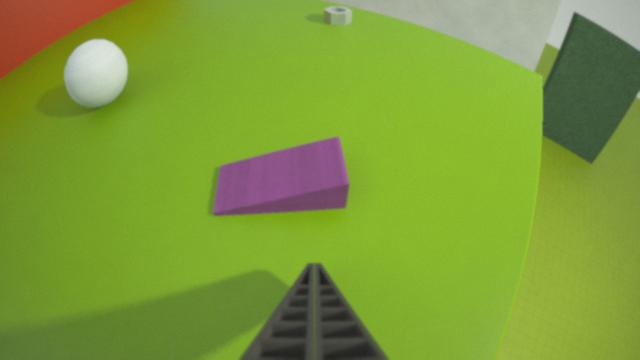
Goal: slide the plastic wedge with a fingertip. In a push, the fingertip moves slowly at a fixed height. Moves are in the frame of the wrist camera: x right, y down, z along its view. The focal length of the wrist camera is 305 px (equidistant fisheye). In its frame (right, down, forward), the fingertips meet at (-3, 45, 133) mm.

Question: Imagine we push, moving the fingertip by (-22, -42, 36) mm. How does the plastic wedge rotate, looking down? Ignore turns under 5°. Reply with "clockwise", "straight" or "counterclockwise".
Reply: clockwise

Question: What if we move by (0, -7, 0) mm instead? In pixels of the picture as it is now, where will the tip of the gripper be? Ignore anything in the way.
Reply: (314, 264)

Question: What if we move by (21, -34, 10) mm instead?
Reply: (358, 202)

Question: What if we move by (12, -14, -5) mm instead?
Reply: (343, 251)

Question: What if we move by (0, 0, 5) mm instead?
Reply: (314, 275)

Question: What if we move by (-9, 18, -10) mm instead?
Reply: (294, 324)
